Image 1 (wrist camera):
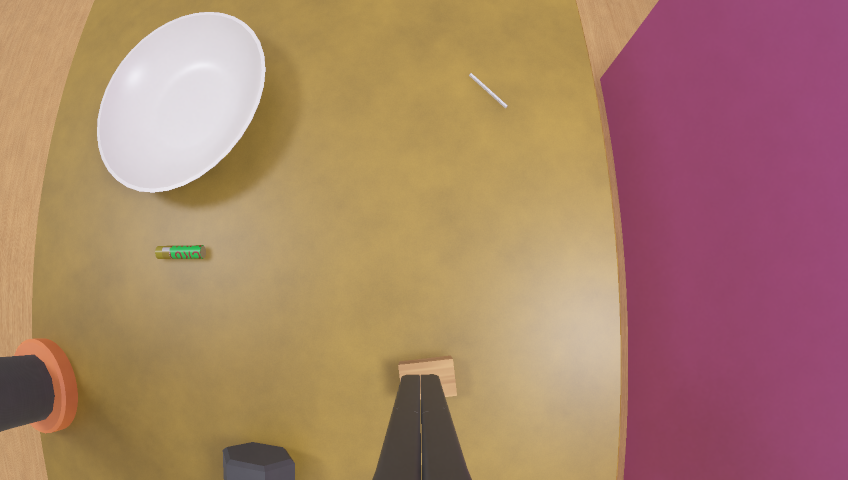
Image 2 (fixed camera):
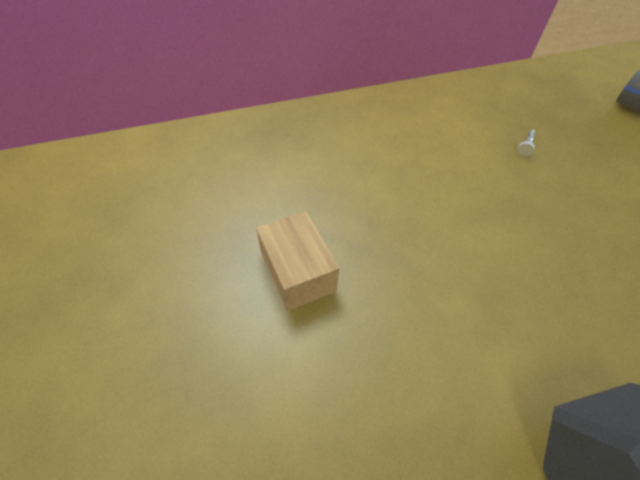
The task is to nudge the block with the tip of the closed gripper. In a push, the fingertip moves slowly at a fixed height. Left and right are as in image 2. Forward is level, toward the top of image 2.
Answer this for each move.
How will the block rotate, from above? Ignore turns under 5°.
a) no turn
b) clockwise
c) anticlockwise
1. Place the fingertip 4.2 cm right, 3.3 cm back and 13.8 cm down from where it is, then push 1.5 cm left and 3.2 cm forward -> a
